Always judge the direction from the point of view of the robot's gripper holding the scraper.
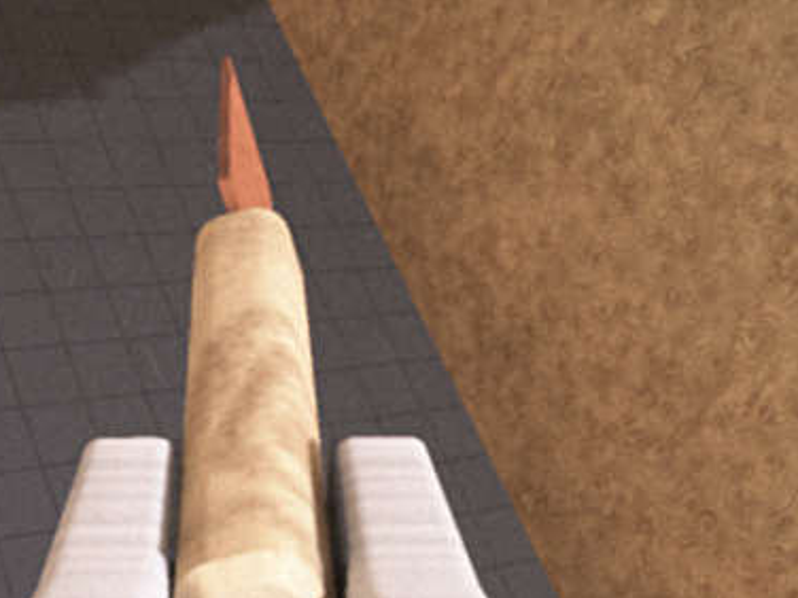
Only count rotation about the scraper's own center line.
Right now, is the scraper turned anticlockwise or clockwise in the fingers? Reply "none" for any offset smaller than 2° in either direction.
Anticlockwise
